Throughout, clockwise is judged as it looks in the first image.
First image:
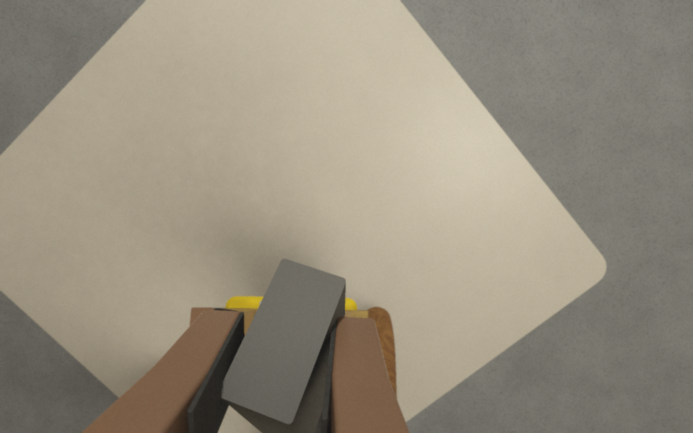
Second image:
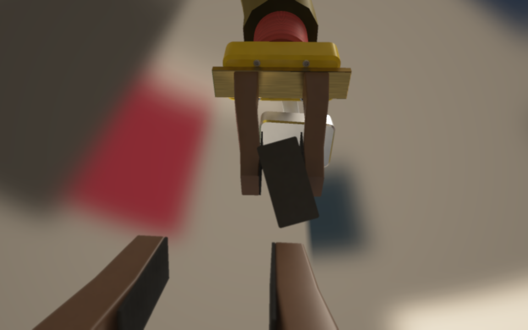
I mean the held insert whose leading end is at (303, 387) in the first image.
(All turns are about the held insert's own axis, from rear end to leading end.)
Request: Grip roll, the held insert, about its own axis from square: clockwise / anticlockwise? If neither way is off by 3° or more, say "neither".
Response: Clockwise

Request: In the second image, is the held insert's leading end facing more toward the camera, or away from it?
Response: Toward
